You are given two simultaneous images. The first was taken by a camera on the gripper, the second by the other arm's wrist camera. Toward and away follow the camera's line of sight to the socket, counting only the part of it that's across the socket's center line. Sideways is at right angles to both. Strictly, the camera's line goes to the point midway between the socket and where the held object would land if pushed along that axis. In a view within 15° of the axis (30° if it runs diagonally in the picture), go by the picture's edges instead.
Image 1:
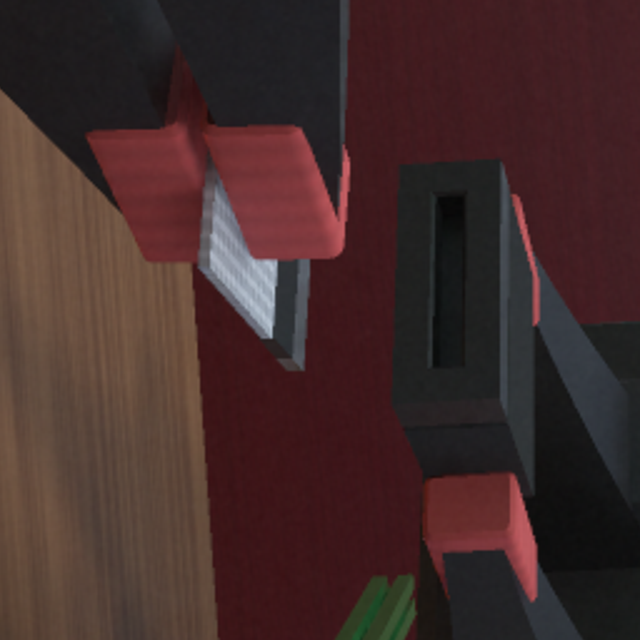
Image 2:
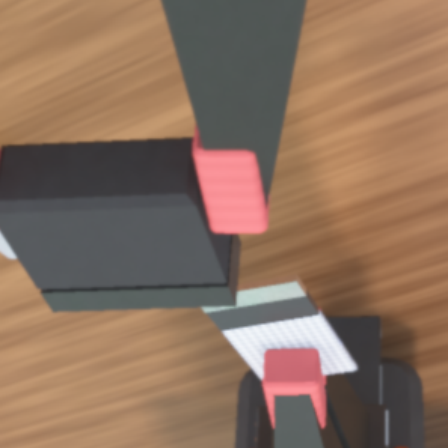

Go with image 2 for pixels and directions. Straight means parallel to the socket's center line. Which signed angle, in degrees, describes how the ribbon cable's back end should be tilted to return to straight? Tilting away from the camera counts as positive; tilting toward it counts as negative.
+5.6°
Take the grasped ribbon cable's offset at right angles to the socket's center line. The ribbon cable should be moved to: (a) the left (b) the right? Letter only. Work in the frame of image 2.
a
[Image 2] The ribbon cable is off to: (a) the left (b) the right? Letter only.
b
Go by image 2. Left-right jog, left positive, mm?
10.8 mm
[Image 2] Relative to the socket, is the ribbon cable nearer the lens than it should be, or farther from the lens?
Farther
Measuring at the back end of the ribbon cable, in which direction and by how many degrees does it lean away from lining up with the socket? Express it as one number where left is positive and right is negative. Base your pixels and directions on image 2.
-8.9°
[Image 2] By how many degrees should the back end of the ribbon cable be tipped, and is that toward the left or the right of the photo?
8.9°, toward the left.
